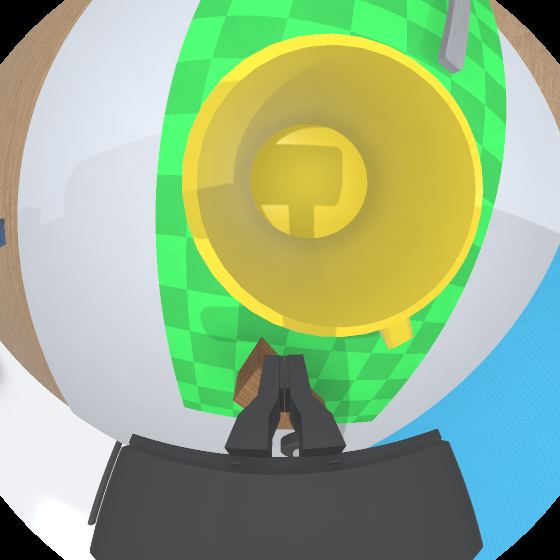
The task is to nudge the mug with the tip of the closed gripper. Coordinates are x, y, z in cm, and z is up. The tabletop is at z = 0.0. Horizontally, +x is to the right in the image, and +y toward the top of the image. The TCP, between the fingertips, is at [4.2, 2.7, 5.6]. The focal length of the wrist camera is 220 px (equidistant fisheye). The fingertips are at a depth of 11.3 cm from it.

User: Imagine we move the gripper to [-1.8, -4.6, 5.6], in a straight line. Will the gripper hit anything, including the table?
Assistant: No

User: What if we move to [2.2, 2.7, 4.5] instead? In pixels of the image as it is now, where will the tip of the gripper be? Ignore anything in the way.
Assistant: [250, 354]

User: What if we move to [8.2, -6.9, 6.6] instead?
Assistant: [329, 443]

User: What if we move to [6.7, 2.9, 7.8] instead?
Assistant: [337, 398]

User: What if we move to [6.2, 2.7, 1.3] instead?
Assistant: [312, 321]

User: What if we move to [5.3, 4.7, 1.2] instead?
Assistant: [300, 297]

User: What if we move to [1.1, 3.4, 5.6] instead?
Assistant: [226, 359]

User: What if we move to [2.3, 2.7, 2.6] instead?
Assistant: [255, 333]
